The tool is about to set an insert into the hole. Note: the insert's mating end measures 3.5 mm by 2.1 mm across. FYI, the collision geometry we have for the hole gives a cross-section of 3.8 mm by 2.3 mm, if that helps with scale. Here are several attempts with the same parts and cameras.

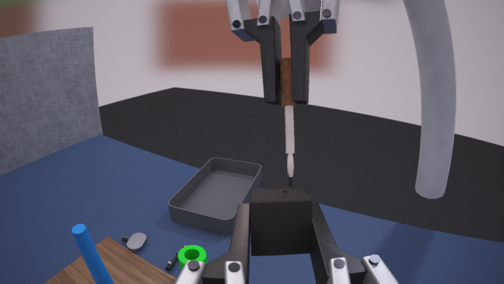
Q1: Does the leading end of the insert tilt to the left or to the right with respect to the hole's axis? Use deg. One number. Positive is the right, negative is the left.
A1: 1
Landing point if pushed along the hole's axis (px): (290, 191)

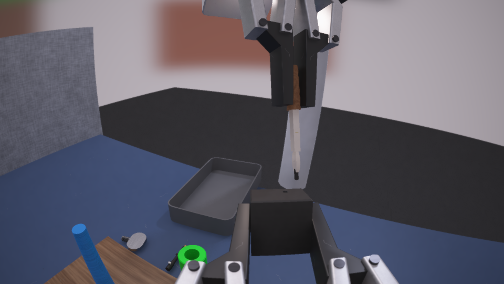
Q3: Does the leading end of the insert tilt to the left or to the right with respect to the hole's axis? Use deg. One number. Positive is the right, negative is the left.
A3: 2
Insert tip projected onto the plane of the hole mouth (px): (296, 182)

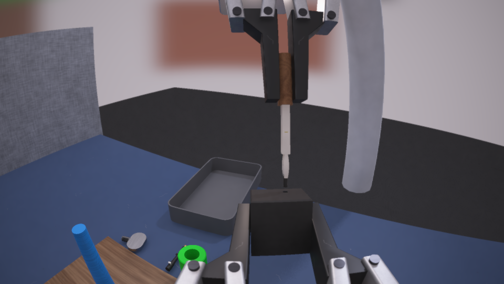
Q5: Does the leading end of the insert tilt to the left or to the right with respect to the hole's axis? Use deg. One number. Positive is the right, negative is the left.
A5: 0
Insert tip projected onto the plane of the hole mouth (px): (285, 191)

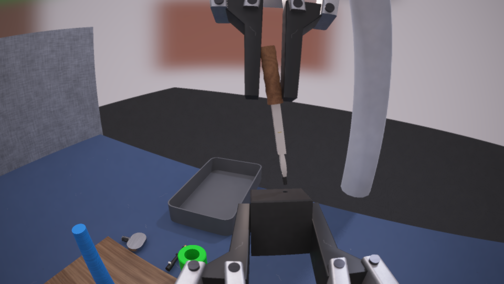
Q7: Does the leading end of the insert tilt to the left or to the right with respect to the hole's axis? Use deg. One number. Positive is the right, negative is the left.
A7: 6
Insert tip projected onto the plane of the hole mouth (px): (285, 191)
